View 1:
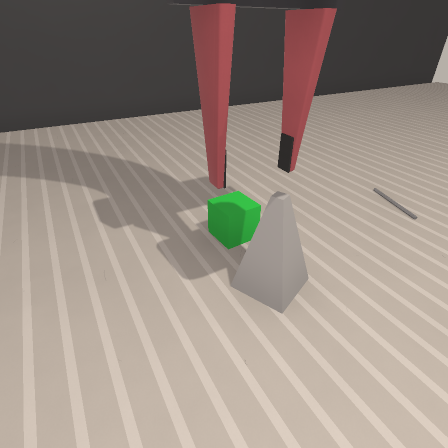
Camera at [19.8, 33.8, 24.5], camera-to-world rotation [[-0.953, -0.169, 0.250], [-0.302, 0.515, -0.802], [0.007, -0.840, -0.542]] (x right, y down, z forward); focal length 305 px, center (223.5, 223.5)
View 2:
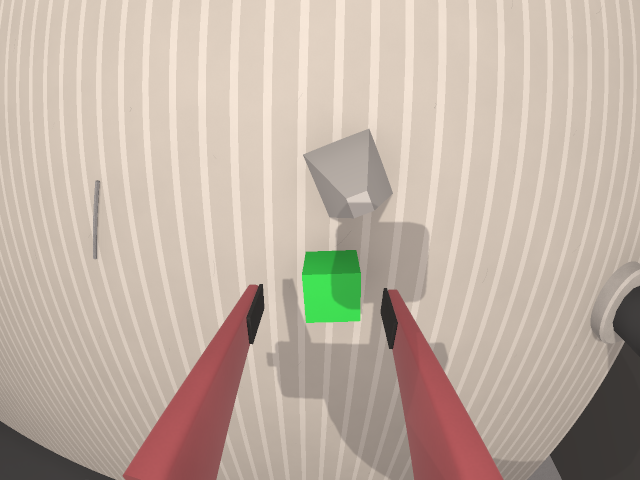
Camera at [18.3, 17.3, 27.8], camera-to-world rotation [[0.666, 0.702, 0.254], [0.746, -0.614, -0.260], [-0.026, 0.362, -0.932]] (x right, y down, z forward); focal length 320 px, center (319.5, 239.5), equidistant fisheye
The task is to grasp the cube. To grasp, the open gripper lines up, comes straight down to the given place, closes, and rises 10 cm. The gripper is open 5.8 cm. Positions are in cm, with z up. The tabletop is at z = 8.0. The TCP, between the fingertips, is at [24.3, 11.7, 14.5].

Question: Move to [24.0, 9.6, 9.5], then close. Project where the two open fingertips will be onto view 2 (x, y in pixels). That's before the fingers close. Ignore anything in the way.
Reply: [252, 270] and [341, 274]

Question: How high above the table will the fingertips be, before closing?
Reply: 1.5 cm

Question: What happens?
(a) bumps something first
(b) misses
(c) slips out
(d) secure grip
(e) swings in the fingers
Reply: a
